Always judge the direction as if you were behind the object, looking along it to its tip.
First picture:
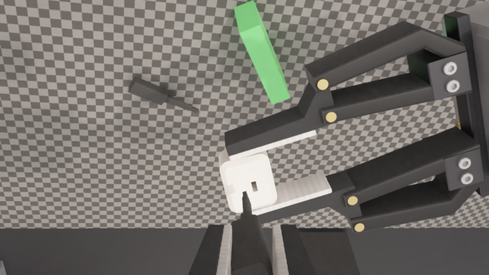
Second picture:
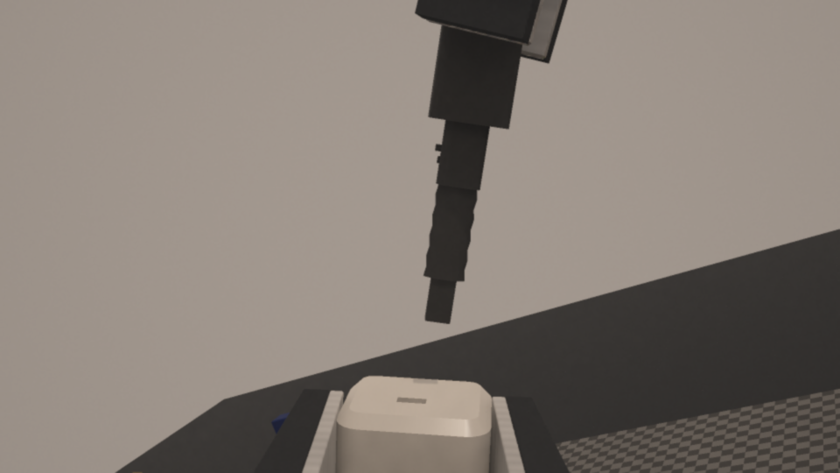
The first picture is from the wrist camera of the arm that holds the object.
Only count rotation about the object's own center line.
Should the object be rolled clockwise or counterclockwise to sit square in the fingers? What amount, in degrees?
clockwise, 19°

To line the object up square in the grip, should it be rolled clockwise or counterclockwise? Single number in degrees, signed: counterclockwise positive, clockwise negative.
-19
